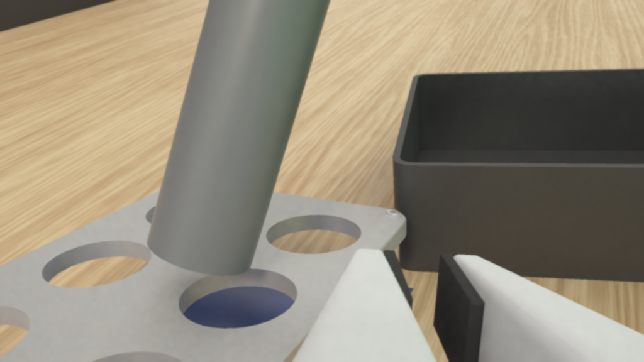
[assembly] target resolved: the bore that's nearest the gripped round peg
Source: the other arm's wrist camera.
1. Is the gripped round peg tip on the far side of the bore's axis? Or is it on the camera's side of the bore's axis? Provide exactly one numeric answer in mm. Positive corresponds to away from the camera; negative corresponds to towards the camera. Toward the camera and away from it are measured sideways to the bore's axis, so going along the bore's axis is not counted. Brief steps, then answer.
Tip at (200, 251), bore at (238, 295)
Gap along the axis ≈ 9.2 mm
Pushed straight in, it lands at (203, 283)
Its miss has a component of 16.3 px away from the camera
Scale that way ≈ 1.91 px/mm
Offset = 16.3 / 1.91 = 8.5 mm
=> 8.5
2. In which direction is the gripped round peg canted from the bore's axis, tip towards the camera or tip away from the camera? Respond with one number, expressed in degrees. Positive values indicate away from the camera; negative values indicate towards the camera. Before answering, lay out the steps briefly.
If it were straight, the gripped round peg would be seen about 65° from end-on
It's seen about 69° from end-on
Its tail end leans 69 - 65 = 4° away from the camera, so its tip points towards the camera
=> -4
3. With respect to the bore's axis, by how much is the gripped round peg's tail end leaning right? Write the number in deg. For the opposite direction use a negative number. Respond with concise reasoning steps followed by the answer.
Tip at (200, 251)
50 mm back along its center line: (253, 60)
If it were straight, that would be at (179, 52)
The difference has a component of 74.1 px right
At about 4.36 px/mm, that's 74.1 / 4.36 = 17.0 mm
Its tail end leans asin(17.0 / 50) = 20° that way, so its tip points left
=> 20
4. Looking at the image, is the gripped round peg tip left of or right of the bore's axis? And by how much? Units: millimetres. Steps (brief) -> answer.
Tip at (200, 251), bore at (238, 295)
Gap along the axis ≈ 9.2 mm
Pushed straight in, it lands at (203, 283)
Its miss has a component of 33.7 px left
Scale that way ≈ 4.01 px/mm
Offset = 33.7 / 4.01 = 8.4 mm
=> Left, 8.4 mm
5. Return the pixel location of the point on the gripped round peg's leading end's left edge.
(146, 240)
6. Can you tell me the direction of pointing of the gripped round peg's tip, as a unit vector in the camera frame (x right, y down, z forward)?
[-0.29, 0.94, 0.20]
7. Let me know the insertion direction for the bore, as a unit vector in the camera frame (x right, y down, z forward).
[0.03, 0.94, 0.33]
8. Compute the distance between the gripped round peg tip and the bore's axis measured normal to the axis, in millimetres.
12.0 mm
